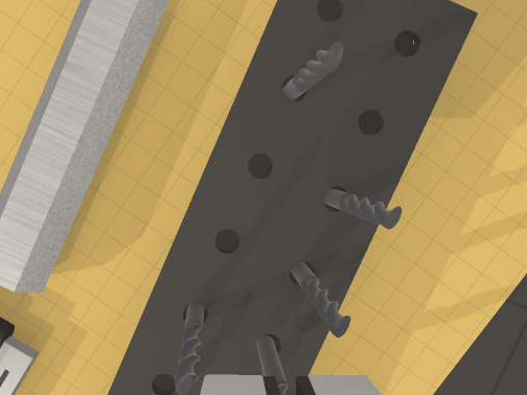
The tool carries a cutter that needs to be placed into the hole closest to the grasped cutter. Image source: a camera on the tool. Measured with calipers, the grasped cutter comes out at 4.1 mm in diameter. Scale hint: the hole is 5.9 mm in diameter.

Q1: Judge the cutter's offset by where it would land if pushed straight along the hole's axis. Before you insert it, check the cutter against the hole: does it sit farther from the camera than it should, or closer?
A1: Closer

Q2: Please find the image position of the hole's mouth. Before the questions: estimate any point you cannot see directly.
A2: (268, 345)

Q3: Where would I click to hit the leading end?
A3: (265, 343)

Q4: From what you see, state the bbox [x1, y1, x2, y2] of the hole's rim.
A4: [256, 334, 281, 357]

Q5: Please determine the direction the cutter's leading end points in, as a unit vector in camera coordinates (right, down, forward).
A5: [0.01, -0.11, 0.99]

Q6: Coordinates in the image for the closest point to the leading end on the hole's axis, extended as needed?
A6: (270, 352)
